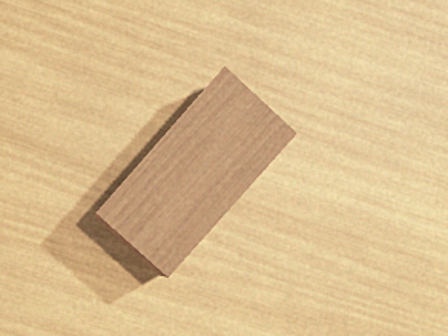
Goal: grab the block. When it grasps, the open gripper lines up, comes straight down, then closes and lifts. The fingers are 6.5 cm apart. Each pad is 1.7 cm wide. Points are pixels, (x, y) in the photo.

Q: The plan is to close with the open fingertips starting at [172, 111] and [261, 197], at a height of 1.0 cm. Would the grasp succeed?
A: Yes.
